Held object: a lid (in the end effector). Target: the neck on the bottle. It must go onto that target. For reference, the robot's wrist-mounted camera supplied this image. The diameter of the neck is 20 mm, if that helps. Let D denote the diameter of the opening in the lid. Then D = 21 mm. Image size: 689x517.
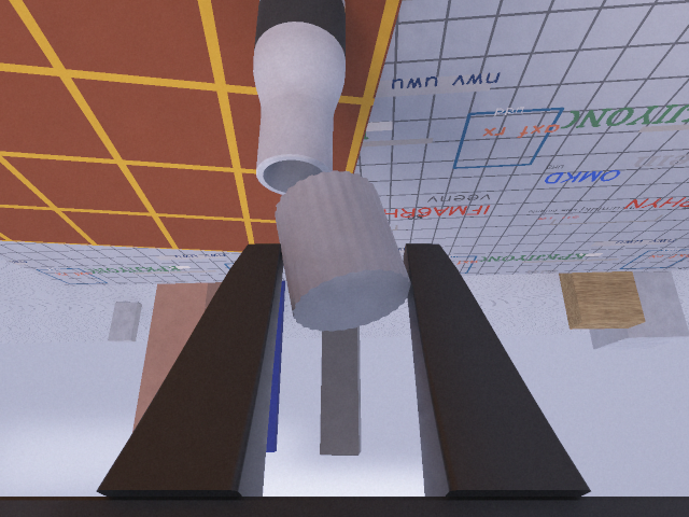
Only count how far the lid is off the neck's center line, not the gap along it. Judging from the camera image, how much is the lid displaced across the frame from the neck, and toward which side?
8 mm toward the right
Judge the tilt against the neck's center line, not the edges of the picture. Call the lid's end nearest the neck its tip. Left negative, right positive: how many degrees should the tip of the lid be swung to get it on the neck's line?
12°
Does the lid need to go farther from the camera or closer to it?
Farther from the camera, by 8 mm.
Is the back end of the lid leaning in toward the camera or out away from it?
toward
